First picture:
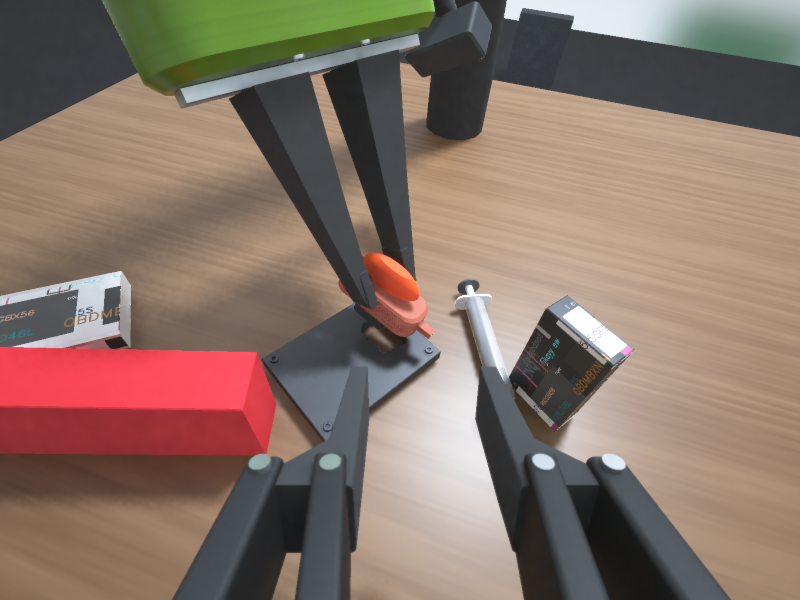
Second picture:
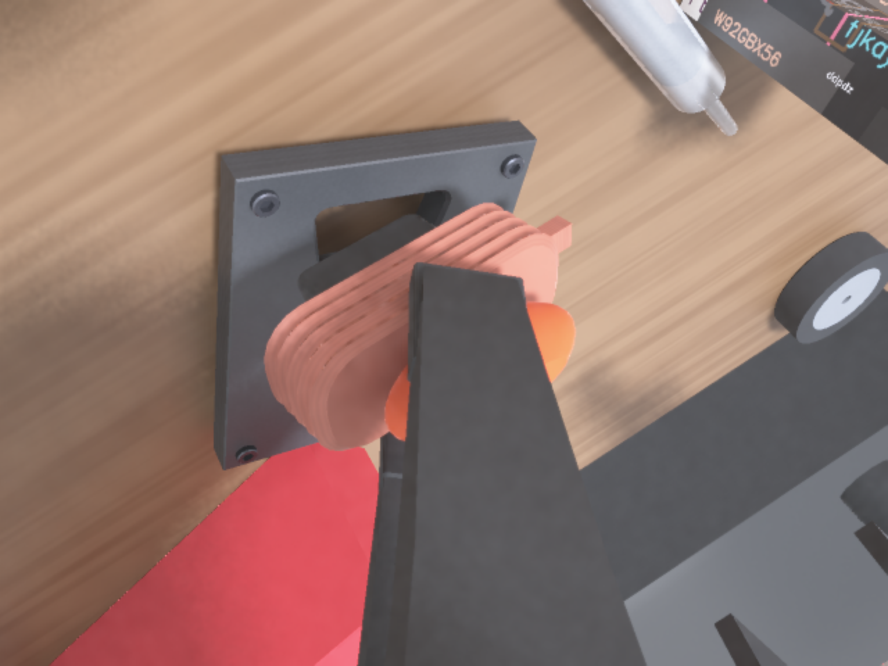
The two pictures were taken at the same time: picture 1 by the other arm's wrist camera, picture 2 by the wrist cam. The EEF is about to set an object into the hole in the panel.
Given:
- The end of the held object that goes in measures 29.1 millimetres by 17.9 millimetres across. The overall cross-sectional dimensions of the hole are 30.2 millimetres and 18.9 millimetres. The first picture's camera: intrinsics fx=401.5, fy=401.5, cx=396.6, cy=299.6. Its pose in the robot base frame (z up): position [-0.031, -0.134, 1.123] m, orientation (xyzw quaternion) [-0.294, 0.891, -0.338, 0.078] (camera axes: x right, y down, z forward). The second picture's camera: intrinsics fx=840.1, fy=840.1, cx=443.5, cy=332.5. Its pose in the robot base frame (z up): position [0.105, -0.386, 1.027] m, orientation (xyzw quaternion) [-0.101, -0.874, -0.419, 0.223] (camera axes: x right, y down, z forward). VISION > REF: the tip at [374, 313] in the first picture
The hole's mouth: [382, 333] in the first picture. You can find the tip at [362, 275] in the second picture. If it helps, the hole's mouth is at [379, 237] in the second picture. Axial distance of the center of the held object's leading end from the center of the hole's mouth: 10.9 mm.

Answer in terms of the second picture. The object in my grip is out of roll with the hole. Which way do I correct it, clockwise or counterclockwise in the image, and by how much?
Clockwise, by 13°.
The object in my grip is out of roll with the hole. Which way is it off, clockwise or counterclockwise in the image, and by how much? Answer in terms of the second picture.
Counterclockwise, by 13°.
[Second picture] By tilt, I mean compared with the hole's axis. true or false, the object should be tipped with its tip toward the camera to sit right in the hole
true
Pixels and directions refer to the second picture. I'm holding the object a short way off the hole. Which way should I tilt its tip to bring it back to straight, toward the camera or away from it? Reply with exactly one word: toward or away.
toward
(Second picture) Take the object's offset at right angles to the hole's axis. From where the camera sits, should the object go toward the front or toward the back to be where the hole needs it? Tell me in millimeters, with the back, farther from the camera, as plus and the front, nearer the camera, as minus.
+5.8 mm
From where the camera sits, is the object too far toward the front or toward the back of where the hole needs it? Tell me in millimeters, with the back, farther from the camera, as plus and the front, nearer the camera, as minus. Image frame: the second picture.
-5.8 mm
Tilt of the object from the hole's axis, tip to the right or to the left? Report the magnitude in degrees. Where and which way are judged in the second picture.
Left, 14°
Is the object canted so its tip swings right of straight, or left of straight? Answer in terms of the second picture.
Left
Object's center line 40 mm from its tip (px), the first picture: [393, 271]
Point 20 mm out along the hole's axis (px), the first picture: [383, 314]
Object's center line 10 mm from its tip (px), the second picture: [393, 299]
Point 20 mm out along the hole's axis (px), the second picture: [423, 300]
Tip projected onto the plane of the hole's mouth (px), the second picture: [340, 241]
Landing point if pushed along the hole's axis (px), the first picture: [373, 323]
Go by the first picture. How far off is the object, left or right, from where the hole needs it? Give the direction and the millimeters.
5.6 mm left
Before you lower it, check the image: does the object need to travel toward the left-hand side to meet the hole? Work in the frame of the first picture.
No
